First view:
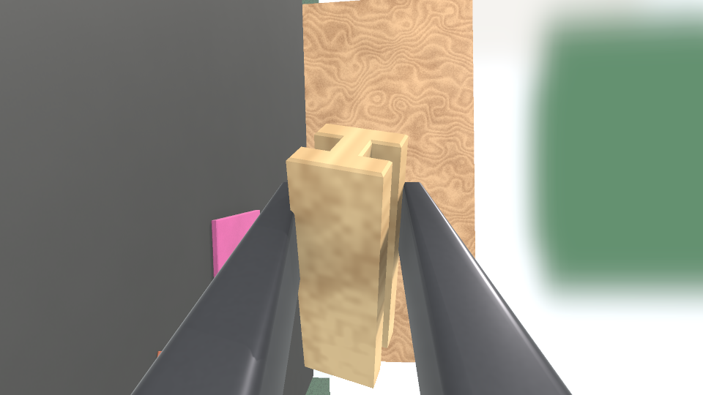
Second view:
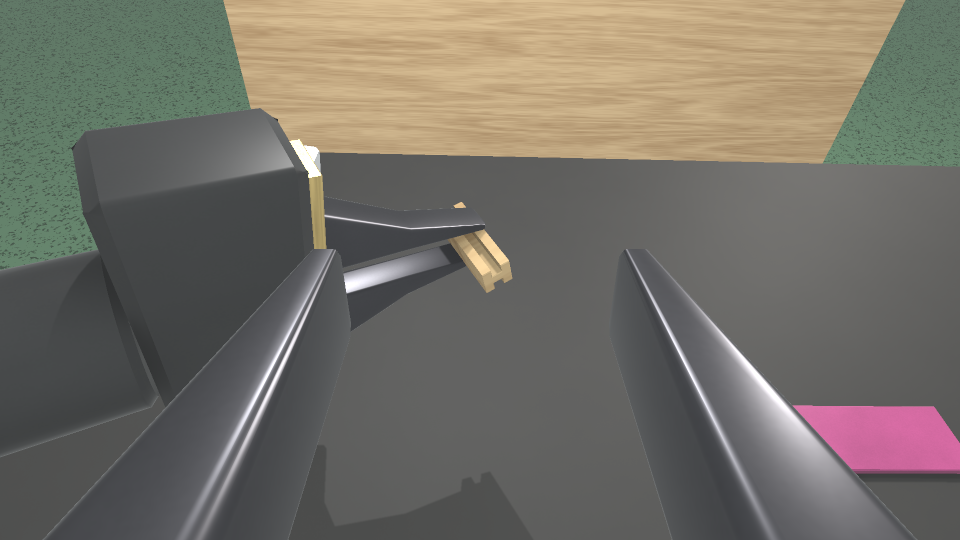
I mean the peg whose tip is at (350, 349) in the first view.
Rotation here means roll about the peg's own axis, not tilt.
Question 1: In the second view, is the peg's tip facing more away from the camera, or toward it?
toward

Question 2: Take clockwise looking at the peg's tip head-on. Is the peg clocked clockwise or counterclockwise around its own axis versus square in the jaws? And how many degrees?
counterclockwise, 20°

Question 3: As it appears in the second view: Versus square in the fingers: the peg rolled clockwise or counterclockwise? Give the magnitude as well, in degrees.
counterclockwise, 20°
